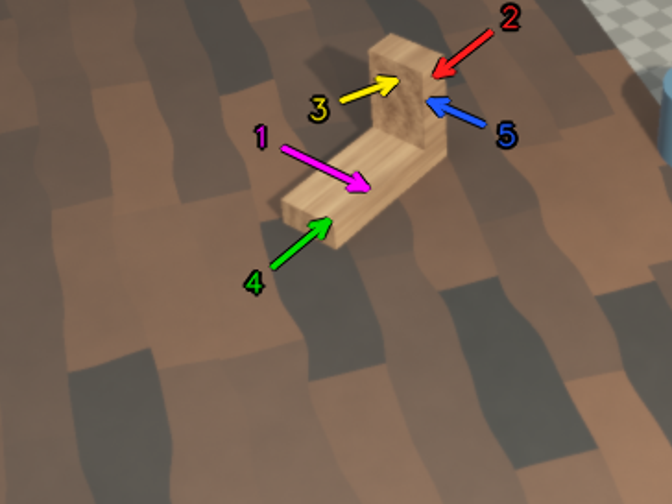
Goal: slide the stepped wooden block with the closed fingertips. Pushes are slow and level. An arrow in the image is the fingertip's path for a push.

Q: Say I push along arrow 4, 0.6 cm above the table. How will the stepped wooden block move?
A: It slides along with almost no turn.
